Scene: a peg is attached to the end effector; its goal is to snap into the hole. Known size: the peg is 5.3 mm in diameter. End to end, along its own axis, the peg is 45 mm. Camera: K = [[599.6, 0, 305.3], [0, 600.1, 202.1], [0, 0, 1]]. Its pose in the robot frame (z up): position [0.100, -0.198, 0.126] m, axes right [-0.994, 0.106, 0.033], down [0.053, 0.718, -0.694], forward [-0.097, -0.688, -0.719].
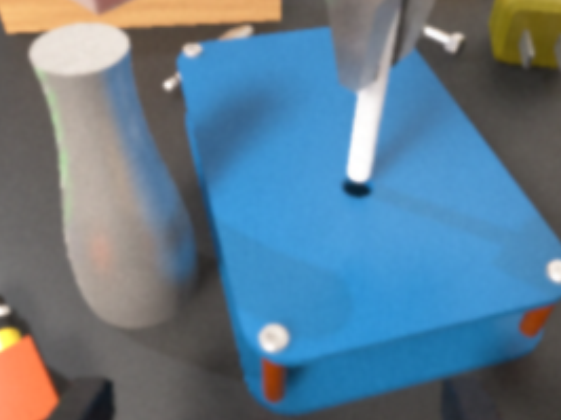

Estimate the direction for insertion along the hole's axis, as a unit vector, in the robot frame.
[0.00, 0.00, -1.00]

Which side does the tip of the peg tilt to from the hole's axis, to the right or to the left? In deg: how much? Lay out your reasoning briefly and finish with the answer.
Tip at (359, 172)
20 mm back along its center line: (369, 108)
If it were straight, that would be at (368, 104)
The difference has a component of 1.4 px to the right
At about 4.66 px/mm, that's 1.4 / 4.66 = 0.3 mm
Its top leans asin(0.3 / 20) = 1° that way, so its tip points to the left
=> 1 degree left

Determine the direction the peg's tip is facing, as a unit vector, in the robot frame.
[0.00, -0.06, -1.00]

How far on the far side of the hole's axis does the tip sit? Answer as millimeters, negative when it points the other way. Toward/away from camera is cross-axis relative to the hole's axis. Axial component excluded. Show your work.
Tip at (359, 172), hole at (357, 185)
Gap along the axis ≈ 4.4 mm
Pushed straight in, it lands at (357, 185)
Its miss has a component of 0.3 px further from the camera
Scale that way ≈ 2.83 px/mm
Offset = 0.3 / 2.83 = 0.1 mm
=> 0.1

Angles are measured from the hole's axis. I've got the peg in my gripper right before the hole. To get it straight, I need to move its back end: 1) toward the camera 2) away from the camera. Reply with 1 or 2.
2

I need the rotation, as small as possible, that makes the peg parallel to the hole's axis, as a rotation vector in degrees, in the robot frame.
[3, 0, 0]

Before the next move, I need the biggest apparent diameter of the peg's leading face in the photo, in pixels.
22

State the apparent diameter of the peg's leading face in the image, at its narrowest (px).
16

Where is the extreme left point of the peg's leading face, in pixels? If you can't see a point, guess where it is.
(348, 171)

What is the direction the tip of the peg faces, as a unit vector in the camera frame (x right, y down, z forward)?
[-0.04, 0.65, 0.76]

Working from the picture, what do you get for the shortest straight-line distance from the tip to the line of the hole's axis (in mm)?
0.1
